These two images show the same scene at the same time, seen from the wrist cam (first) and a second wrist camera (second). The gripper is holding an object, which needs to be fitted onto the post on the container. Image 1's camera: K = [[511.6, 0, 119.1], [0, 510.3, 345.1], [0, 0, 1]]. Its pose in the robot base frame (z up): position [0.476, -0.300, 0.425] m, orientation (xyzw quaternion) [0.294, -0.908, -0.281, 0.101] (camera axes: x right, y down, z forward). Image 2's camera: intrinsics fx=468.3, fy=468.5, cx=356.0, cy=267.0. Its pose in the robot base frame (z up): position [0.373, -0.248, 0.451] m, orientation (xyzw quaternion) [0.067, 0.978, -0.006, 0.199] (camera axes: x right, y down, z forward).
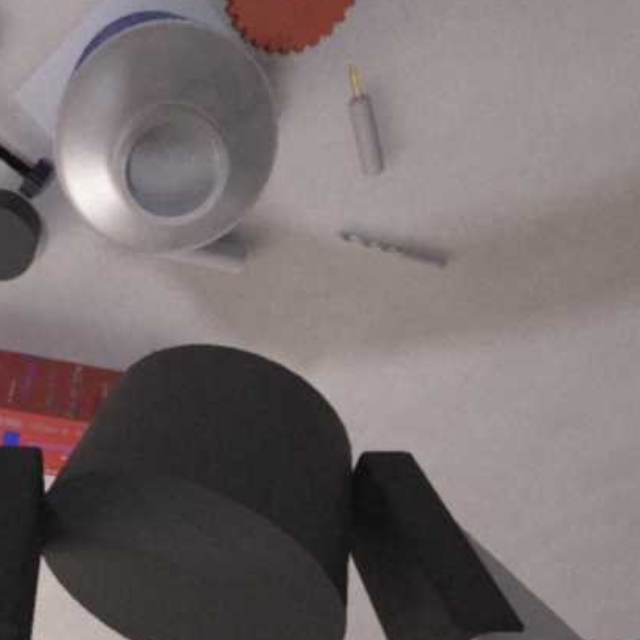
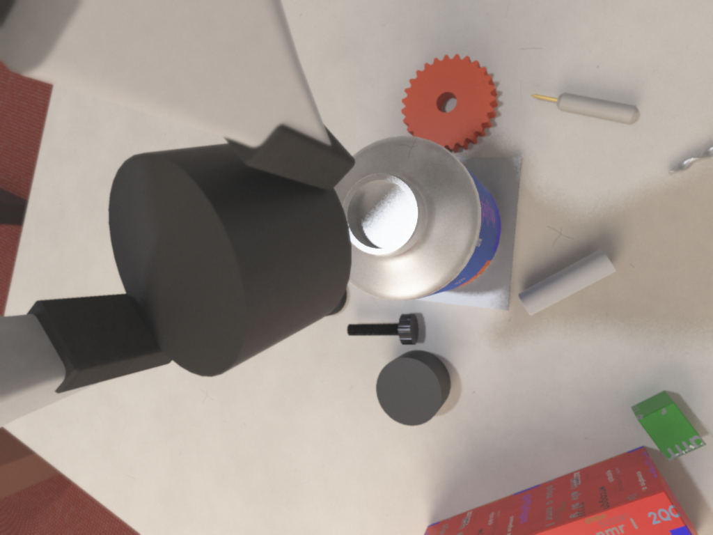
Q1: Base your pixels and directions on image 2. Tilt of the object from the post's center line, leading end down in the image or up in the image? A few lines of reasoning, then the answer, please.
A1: Leading end at [279, 235]
20 mm back along its center line: [198, 261]
If it were straight, that would be at [216, 229]
The difference has a component of 36.4 px down in the image
At about 5.61 px/mm, that's 36.4 / 5.61 = 6.5 mm
Its rear end leans asin(6.5 / 20) = 19° that way, so its leading end points up in the image
=> Up
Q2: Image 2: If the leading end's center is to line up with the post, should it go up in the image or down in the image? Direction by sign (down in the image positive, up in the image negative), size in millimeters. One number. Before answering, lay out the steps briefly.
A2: Leading end at [279, 235], post at [378, 214]
Gap along the axis ≈ 92.9 mm
Pushed straight on, it lands at [406, 246]
Its miss has a component of 26.8 px down in the image
Scale that way ≈ 2.51 px/mm
Offset = 26.8 / 2.51 = 10.7 mm
=> -10.7
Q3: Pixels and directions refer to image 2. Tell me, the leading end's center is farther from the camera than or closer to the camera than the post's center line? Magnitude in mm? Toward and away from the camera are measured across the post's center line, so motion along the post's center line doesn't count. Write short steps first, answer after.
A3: Image 2: leading end at [279, 235], post at [378, 214]
Image 1: leading end at [219, 445], post at [172, 171]
Let g be the gap along the axis, d the offset away from image 2's camera, and s the offset downward in image 2
s ≈ 10.7 mm
In image 2 it looks 19.3 mm out along the axis: 0.36 g + 0.93 d - 0.07 s = 19.3
In image 1 it looks 42.8 mm out along the axis: 0.3 g - 0.93 d + 0.2 s = 42.8
Solving: g = 92.0 mm, d = -14.0 mm
=> 14.0 mm closer
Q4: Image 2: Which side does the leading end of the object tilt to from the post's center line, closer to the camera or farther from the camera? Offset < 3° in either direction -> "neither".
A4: Closer
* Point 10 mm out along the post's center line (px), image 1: [176, 182]
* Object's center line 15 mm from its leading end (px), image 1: [196, 517]
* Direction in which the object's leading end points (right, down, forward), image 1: [0.37, -0.54, 0.76]
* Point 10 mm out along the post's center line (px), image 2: [369, 212]
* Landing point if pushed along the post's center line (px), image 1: [166, 229]
